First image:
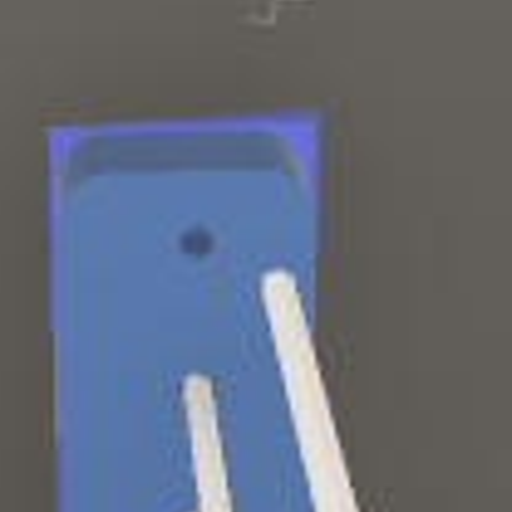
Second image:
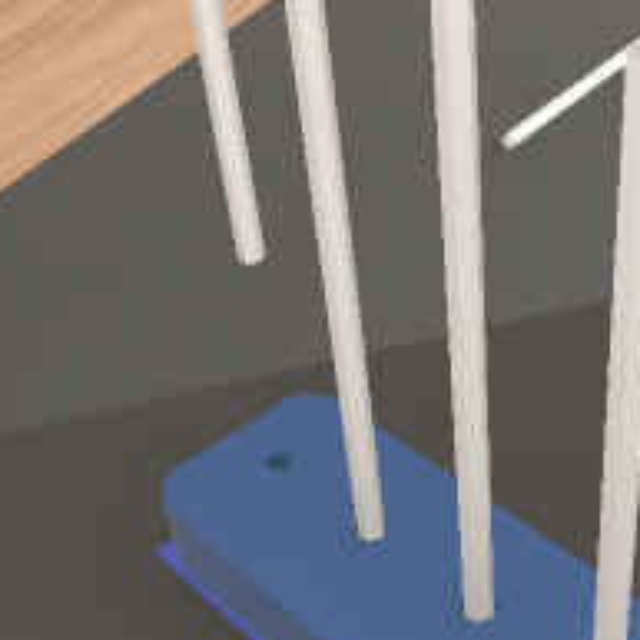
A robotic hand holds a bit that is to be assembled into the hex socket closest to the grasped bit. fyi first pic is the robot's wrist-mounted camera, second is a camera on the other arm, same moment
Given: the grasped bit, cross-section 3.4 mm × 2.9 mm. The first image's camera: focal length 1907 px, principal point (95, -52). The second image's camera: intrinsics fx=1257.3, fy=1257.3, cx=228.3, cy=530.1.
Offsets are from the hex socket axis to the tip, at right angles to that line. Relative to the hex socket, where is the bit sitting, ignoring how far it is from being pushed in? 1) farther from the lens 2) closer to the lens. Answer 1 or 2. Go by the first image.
2
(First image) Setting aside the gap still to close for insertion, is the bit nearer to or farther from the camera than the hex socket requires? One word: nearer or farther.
nearer
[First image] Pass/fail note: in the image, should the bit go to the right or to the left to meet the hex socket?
To the left
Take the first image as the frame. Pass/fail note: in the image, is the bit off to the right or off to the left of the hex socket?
Off to the right
